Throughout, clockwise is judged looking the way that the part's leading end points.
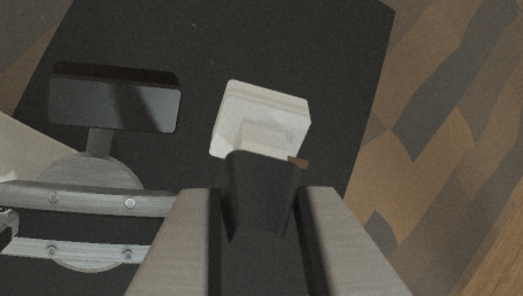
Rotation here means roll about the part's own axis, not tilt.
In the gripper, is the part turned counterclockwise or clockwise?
clockwise
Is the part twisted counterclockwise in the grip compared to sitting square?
no
